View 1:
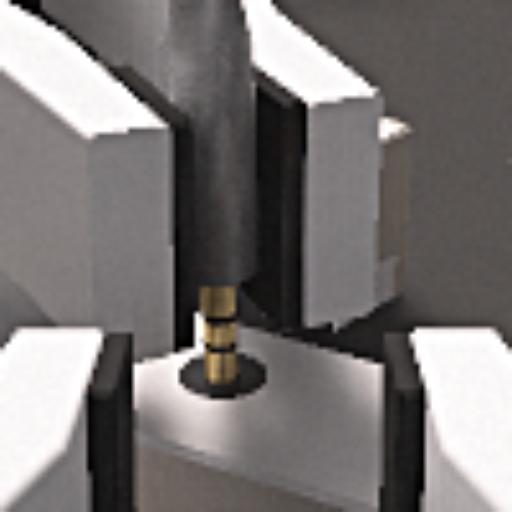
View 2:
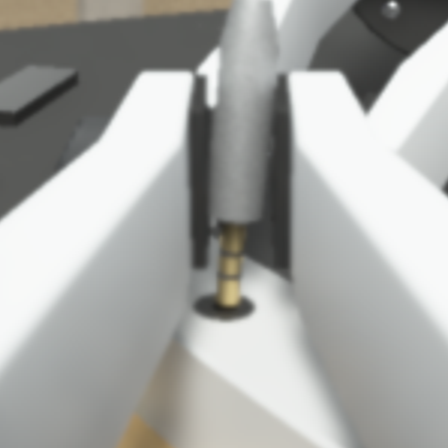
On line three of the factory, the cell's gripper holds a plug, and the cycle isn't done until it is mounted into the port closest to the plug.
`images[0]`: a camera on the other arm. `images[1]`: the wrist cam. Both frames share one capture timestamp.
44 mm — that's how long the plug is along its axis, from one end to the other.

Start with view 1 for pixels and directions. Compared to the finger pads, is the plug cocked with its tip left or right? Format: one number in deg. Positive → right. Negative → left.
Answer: 5

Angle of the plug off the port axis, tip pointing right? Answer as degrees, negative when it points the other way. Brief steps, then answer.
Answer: Tip at (222, 376)
30 mm back along its center line: (210, 118)
If it were straight, that would be at (218, 105)
The difference has a component of 8.0 px left
At about 10.86 px/mm, that's 8.0 / 10.86 = 0.7 mm
Its tail end leans asin(0.7 / 30) = 1° that way, so its tip points right
So: 1

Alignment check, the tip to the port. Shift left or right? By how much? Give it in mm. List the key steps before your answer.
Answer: Tip at (222, 376), port at (222, 375)
Gap along the axis ≈ 0.3 mm
Pushed straight in, it lands at (222, 378)
Its miss has a component of 0.3 px left
Scale that way ≈ 9.73 px/mm
Offset = 0.3 / 9.73 = 0.0 mm
So: 0.0 mm

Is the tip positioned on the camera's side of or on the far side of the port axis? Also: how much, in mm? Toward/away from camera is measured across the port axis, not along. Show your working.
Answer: View 1: tip at (222, 376), port at (222, 375)
View 2: tip at (227, 303), port at (224, 306)
Let g be the gap along the axis, d the offset away from view 1's camera, and s the offset to the right in view 1
s ≈ 0.0 mm
In view 1 it looks -0.2 mm out along the axis: 0.84 g + 0.54 d = -0.2
In view 2 it looks 0.5 mm out along the axis: 0.88 g - 0.43 d + 0.19 s = 0.5
Solving: g = 0.2 mm, d = -0.7 mm
So: camera's side, 0.7 mm

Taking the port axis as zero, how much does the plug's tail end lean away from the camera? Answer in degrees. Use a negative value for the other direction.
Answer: -5

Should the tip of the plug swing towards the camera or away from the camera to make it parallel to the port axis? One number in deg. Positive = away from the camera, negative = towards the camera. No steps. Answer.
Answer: -5
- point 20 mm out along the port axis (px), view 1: (220, 200)
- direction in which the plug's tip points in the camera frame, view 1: [-0.01, 0.79, 0.61]
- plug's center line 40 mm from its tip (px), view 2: (251, 29)
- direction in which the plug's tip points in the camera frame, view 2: [-0.10, 0.98, 0.18]
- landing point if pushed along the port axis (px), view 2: (227, 304)

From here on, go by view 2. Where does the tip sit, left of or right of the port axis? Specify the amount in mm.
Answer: right, 0.3 mm

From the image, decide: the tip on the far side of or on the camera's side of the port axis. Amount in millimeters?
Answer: far side, 0.7 mm
